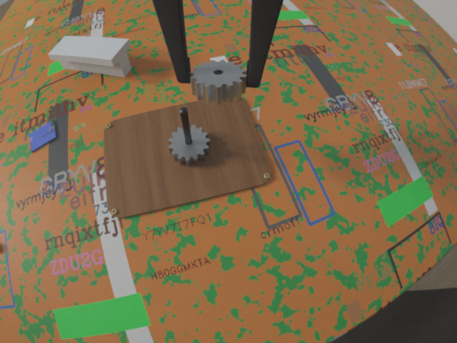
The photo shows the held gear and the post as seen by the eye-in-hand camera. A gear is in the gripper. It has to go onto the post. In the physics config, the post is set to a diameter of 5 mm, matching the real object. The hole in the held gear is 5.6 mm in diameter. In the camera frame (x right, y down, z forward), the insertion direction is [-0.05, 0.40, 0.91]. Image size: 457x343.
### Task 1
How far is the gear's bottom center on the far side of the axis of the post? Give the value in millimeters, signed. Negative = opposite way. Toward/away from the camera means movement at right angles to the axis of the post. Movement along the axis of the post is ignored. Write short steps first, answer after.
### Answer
Bottom at (218, 88), post at (183, 109)
Gap along the axis ≈ 14.0 mm
Pushed straight on, it lands at (218, 103)
Its miss has a component of 2.8 px away from the camera
Scale that way ≈ 1.25 px/mm
Offset = 2.8 / 1.25 = 2.2 mm
Answer: 2.2
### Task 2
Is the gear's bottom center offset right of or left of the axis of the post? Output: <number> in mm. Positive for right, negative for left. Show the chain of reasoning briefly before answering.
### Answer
Bottom at (218, 88), post at (183, 109)
Gap along the axis ≈ 14.0 mm
Pushed straight on, it lands at (218, 103)
Its miss has a component of 35.2 px right
Scale that way ≈ 1.62 px/mm
Offset = 35.2 / 1.62 = 21.7 mm
Answer: 21.7
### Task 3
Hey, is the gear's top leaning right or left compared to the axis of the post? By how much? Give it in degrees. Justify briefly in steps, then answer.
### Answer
Bottom at (218, 88)
10 mm back along its center line: (218, 73)
If it were straight, that would be at (219, 76)
The difference has a component of 0.5 px left
At about 1.82 px/mm, that's 0.5 / 1.82 = 0.3 mm
Its top leans asin(0.3 / 10) = 2° that way, so its bottom points right
Answer: left, 2°
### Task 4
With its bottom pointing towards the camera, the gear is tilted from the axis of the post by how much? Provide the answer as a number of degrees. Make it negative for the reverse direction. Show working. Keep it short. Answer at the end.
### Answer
If it were straight, the gear would be seen about 43° from end-on
It's seen about 57° from end-on
Its top leans 57 - 43 = 14° away from the camera, so its bottom points towards the camera
Answer: 14
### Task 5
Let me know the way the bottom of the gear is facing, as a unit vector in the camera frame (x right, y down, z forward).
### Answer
[0.00, 0.61, 0.79]
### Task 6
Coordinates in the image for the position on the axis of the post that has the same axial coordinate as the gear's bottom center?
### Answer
(181, 94)
